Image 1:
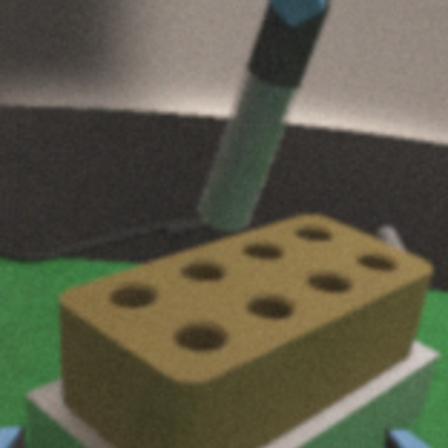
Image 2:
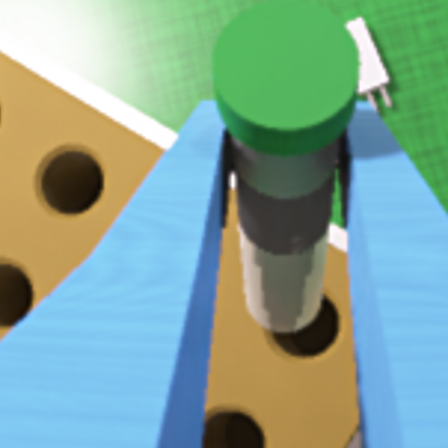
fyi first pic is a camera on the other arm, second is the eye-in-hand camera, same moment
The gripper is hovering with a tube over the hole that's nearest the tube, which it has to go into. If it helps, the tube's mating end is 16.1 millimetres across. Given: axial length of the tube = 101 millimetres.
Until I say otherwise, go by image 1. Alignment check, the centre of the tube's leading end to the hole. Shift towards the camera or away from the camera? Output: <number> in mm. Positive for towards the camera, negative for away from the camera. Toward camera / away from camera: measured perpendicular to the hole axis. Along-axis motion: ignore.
-0.8

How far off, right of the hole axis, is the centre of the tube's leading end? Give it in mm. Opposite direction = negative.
3.9

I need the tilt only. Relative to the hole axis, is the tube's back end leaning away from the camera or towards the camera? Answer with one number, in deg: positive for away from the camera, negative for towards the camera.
-10

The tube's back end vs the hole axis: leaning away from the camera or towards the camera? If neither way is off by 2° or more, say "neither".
Towards

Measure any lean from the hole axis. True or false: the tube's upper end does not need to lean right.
true
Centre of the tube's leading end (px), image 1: (222, 218)
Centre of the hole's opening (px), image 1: (199, 335)
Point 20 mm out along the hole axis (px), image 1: (204, 283)
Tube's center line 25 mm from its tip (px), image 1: (246, 150)
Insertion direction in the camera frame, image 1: [-0.06, 0.84, 0.55]
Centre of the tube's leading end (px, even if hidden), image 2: (283, 297)
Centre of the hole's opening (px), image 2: (304, 323)
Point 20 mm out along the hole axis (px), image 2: (295, 320)
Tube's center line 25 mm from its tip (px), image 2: (284, 259)
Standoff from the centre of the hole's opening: 44.1 mm
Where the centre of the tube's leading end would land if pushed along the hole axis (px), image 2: (304, 307)
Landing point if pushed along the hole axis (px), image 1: (210, 337)
